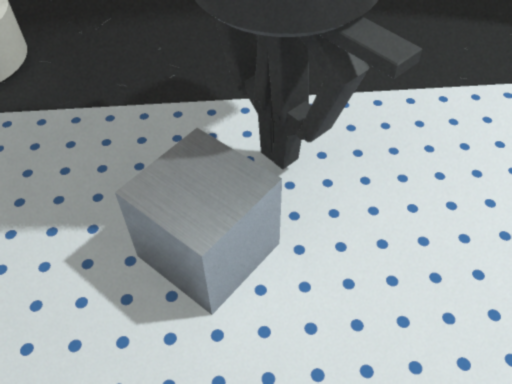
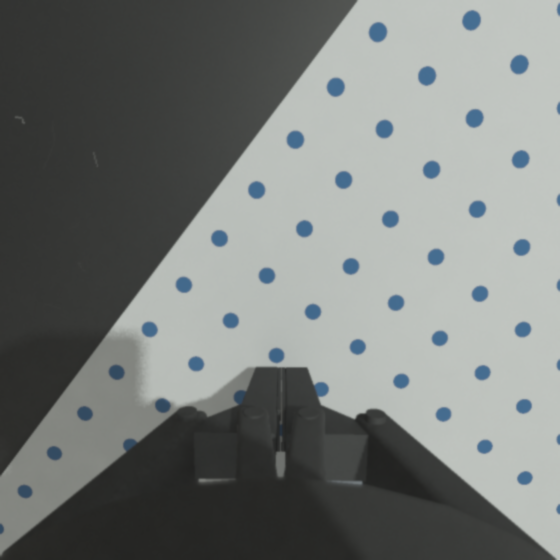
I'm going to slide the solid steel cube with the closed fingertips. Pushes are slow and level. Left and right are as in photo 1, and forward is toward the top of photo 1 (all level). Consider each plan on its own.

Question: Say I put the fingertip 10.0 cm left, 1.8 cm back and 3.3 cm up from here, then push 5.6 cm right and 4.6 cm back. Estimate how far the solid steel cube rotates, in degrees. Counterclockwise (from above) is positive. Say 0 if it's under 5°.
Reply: 39

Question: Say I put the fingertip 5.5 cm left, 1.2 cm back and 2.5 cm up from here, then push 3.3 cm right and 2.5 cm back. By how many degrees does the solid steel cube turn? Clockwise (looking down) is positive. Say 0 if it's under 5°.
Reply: 41

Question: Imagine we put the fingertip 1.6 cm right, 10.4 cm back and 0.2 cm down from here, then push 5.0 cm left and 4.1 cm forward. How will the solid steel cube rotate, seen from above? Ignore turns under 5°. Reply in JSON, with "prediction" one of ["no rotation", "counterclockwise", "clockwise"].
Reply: {"prediction": "clockwise"}

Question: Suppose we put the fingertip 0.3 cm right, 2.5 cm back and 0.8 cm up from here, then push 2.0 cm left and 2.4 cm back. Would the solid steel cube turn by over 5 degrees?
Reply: Yes.

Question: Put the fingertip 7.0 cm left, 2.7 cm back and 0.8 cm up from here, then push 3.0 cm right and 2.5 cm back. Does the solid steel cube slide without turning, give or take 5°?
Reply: No.

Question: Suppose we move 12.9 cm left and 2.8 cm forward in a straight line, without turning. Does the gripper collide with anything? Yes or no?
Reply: No
